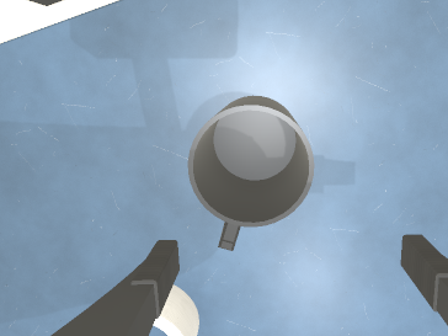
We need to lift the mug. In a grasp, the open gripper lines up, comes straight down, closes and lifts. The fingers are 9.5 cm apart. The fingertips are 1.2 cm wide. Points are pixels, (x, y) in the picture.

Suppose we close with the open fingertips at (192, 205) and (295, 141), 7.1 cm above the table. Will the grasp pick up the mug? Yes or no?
No
